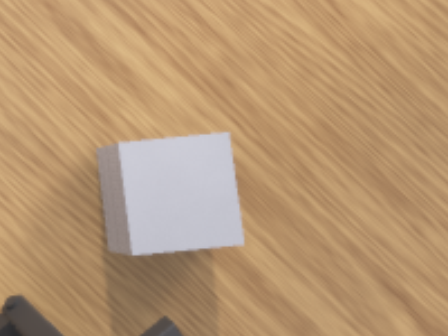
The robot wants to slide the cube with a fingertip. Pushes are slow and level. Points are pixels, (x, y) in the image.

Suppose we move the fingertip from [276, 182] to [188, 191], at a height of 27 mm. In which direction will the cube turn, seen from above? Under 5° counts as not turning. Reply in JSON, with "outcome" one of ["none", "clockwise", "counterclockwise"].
{"outcome": "none"}
